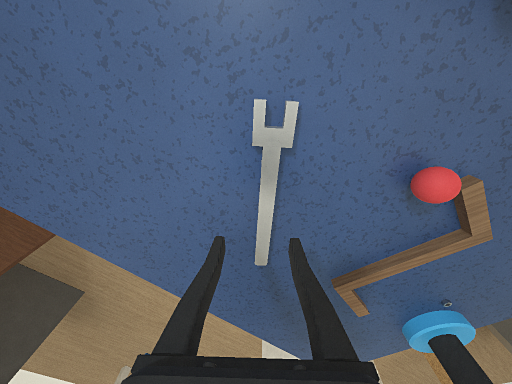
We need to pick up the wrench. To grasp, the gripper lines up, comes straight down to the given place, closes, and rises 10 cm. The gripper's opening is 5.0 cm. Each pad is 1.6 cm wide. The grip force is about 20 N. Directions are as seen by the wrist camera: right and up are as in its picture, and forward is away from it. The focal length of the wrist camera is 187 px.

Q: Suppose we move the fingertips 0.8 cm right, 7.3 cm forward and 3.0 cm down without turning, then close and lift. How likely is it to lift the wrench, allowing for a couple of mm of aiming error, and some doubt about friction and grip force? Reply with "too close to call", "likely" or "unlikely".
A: likely

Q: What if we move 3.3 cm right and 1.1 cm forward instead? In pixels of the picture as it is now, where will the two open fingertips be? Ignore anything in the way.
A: (266, 240) and (325, 241)
